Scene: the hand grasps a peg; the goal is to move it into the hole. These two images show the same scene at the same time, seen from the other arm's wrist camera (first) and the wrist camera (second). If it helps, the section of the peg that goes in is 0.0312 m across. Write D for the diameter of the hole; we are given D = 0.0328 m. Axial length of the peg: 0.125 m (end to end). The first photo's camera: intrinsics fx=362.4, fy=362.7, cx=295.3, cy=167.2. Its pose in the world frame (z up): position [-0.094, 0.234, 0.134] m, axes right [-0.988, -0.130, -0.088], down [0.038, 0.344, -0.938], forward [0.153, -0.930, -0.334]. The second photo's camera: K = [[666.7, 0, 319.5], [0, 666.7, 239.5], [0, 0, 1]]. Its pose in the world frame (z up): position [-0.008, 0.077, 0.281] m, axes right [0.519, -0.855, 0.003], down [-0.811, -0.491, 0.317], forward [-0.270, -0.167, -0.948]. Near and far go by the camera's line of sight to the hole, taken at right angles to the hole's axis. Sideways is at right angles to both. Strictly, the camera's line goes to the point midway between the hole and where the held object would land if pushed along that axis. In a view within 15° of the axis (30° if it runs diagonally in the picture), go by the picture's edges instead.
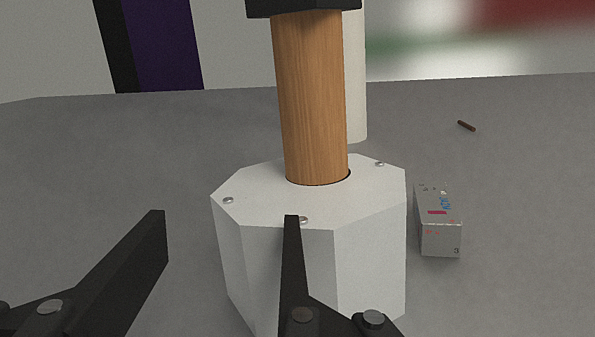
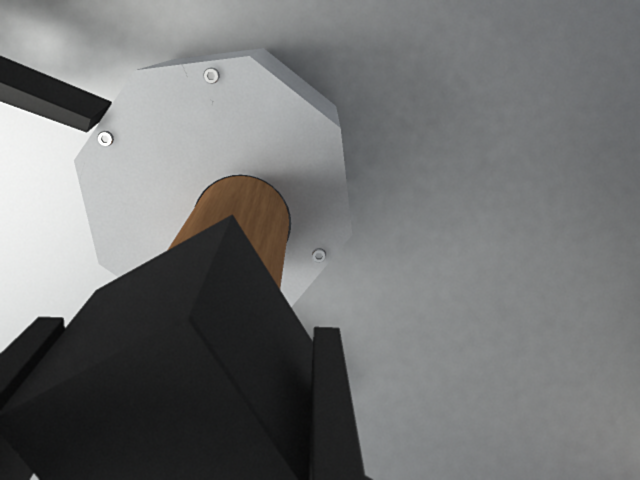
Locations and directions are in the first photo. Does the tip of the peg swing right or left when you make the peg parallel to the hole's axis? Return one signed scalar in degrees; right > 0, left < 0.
0
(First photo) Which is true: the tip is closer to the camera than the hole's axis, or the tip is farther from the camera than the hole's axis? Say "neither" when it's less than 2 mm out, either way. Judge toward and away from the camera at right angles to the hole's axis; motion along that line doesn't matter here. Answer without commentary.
neither
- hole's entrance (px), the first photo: (317, 173)
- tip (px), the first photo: (317, 173)
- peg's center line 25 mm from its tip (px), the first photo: (313, 124)
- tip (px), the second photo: (242, 221)
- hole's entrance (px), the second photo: (241, 222)
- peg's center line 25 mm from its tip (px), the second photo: (233, 246)
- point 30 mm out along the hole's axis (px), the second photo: (230, 253)
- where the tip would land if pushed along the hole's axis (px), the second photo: (242, 221)
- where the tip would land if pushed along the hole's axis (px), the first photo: (317, 173)
